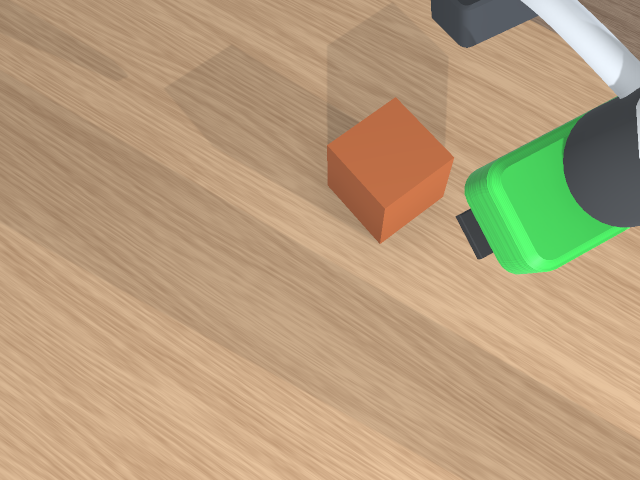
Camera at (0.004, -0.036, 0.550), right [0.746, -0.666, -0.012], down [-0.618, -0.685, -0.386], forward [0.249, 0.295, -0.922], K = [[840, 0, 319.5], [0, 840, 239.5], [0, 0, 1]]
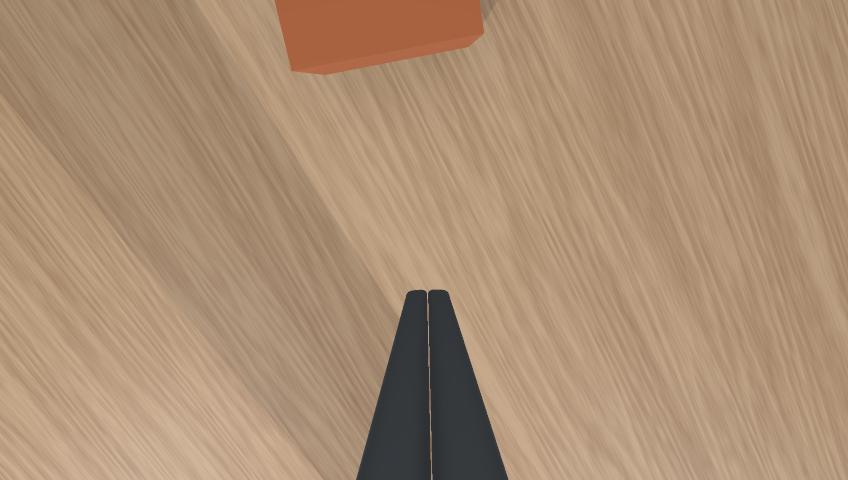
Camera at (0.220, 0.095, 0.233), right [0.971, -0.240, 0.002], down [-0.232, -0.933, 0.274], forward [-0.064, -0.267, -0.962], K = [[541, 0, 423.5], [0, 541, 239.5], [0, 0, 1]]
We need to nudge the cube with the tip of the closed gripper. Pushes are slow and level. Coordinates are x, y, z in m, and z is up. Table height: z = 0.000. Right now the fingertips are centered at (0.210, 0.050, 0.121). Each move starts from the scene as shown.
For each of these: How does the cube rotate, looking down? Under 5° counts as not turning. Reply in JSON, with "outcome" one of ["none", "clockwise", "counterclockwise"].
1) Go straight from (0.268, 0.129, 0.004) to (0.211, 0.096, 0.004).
{"outcome": "clockwise"}
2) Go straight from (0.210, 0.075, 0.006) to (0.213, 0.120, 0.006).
{"outcome": "none"}
